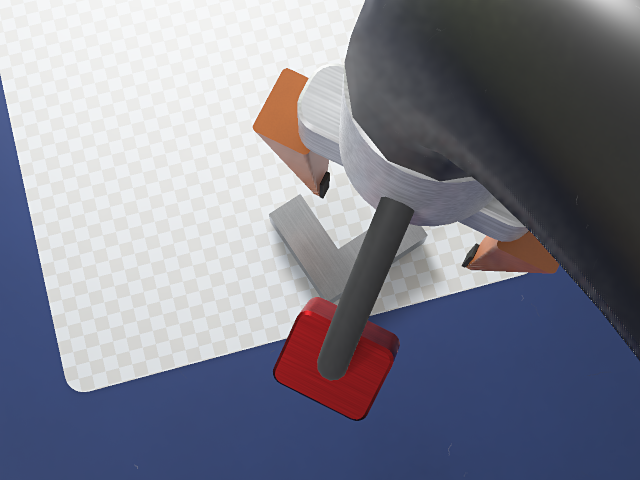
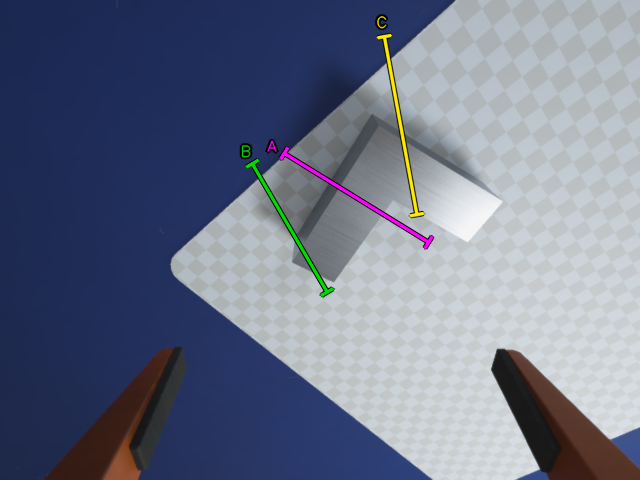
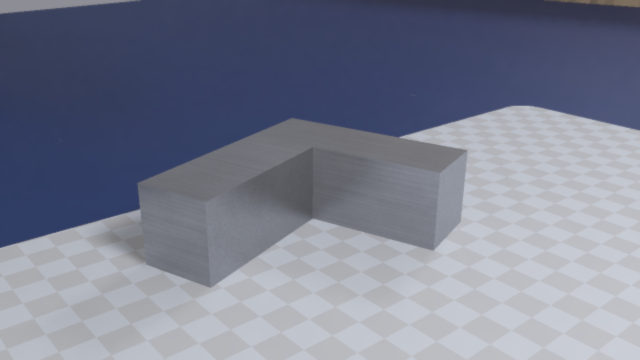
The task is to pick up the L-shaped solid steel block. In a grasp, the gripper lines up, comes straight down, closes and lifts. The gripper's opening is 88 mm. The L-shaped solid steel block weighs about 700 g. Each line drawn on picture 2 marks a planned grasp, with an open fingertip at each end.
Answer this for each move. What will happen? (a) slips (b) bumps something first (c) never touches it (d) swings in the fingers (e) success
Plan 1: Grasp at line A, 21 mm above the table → e
